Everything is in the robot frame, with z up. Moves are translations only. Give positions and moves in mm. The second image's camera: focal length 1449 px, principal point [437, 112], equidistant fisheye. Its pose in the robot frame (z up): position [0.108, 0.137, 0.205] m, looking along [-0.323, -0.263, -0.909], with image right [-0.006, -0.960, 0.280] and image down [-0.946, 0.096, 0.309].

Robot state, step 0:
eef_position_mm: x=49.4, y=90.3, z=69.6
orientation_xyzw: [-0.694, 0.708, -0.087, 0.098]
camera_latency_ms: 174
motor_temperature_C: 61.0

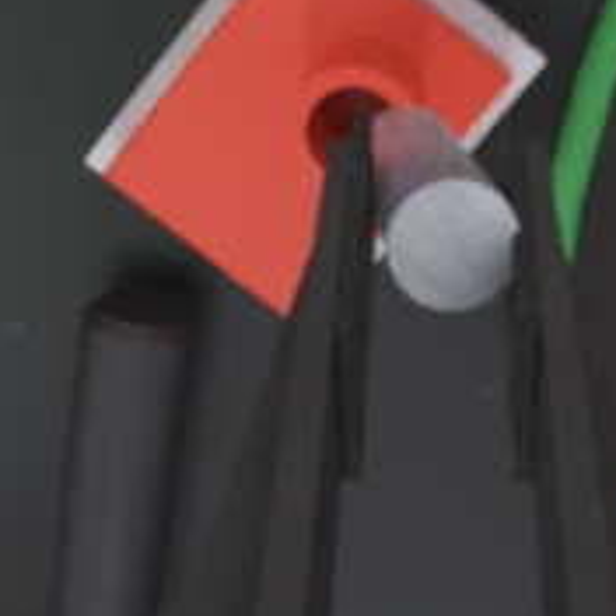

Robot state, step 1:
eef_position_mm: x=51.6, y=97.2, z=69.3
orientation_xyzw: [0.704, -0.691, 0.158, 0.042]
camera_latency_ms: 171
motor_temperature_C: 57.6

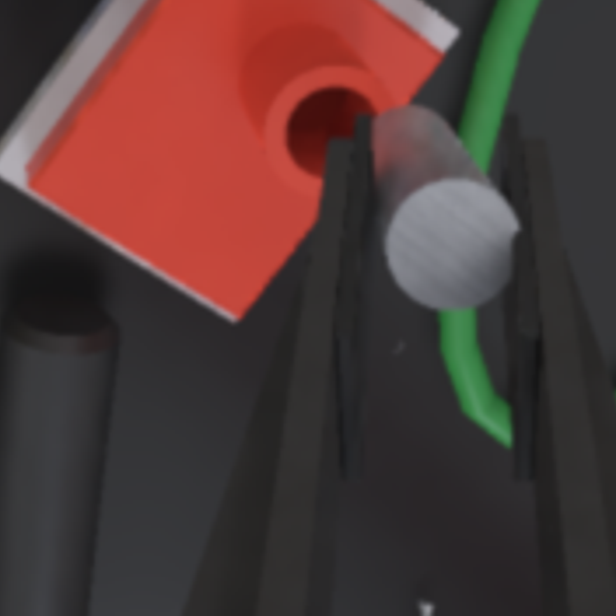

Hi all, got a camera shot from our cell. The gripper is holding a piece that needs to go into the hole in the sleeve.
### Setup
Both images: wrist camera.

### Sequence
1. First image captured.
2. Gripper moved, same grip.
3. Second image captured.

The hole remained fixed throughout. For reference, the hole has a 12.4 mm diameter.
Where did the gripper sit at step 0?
x=49.4, y=90.3, z=69.6
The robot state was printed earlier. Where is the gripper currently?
x=51.6, y=97.2, z=69.3
